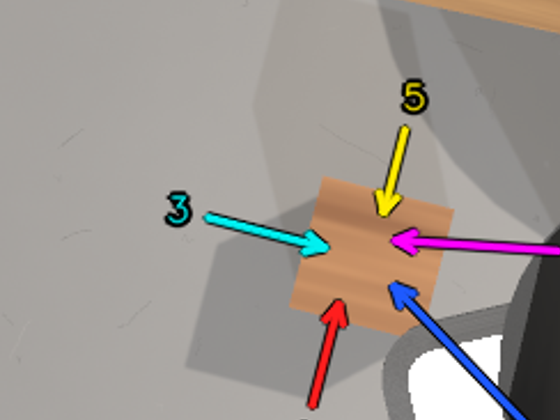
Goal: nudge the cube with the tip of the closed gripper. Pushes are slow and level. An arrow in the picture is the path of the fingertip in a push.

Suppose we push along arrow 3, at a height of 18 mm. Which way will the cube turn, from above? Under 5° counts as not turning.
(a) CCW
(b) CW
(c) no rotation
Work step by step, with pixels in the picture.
The push goes from (208, 217) to (324, 247).
In the picture, it goes mostly right.
The center of mass is at (374, 261).
The push's line passes through the center of mass.
Pushing right, through the center of mass, slides it with almost no turn.
Answer: c
